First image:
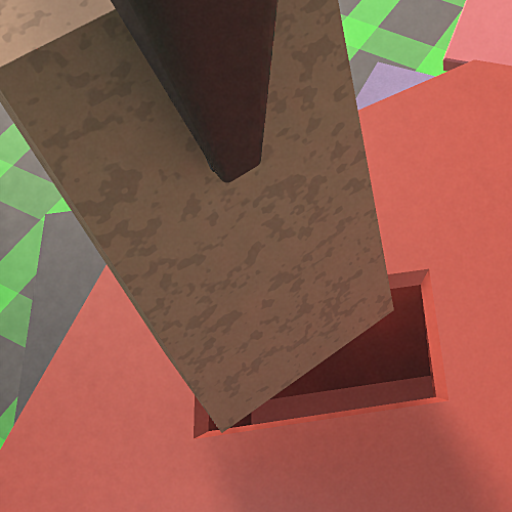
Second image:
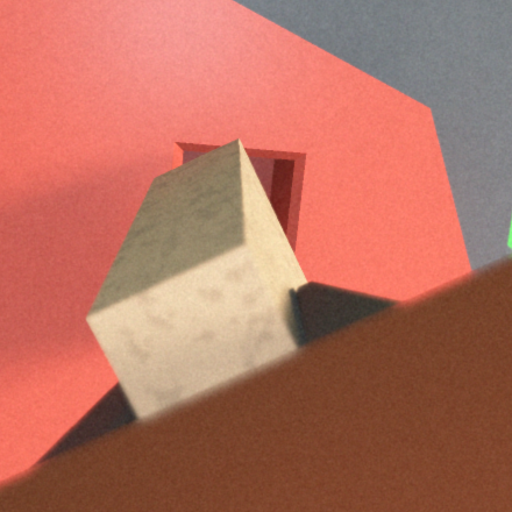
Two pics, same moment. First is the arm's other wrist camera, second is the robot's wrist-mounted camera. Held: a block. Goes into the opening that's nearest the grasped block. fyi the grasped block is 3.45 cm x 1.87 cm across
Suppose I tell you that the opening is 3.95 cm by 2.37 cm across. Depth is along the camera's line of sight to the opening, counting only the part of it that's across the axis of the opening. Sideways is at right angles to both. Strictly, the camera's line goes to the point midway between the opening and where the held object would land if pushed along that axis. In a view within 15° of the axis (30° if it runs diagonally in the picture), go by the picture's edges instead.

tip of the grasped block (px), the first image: [280, 330]
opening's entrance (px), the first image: [318, 348]
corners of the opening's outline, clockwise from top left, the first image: [207, 308], [419, 278], [435, 392], [205, 426]
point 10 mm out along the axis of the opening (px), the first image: [309, 320]
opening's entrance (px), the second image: [230, 248]
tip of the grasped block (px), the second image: [233, 234]
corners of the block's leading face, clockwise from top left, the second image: [154, 177], [238, 137], [310, 289], [228, 326]
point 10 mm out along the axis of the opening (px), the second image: [233, 261]
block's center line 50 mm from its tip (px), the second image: [234, 314]
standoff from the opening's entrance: 8.6 mm
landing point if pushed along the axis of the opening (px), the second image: [231, 224]
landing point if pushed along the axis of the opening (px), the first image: [289, 355]
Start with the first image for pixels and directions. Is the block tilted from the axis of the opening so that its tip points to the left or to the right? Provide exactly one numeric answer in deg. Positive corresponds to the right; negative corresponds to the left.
+1
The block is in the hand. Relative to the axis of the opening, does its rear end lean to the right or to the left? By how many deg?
left, 1 deg
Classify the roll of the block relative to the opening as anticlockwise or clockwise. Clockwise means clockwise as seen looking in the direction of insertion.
anticlockwise
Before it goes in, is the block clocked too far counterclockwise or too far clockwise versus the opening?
counterclockwise
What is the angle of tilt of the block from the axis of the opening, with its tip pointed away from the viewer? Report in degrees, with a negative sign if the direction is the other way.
+3
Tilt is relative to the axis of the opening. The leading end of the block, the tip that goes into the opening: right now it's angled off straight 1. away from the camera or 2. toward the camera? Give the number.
1
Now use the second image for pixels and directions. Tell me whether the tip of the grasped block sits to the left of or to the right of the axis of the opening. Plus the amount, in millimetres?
right, 0.1 mm
